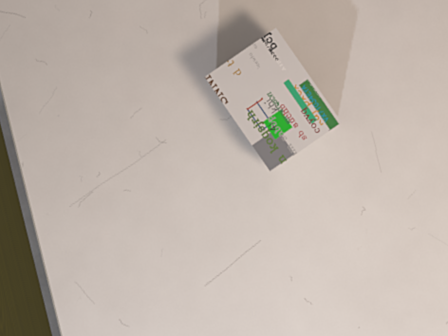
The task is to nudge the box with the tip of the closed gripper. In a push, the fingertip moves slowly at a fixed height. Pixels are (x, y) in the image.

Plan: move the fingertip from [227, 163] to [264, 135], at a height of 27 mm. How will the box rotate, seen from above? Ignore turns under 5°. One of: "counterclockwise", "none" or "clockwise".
counterclockwise
